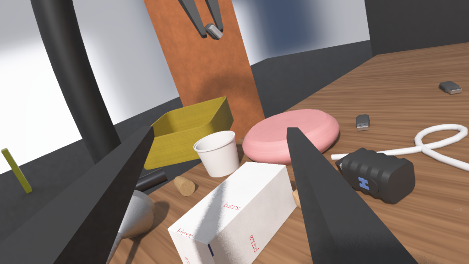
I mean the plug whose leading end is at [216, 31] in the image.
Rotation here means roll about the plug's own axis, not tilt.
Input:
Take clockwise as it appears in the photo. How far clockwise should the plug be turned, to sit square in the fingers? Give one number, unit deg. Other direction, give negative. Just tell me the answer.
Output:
29

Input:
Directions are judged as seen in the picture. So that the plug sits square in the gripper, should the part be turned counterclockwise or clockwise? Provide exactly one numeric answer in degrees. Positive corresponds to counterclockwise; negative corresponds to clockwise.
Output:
-29

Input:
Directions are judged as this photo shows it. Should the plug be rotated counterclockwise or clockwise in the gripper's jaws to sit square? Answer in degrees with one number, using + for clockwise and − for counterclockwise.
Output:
29
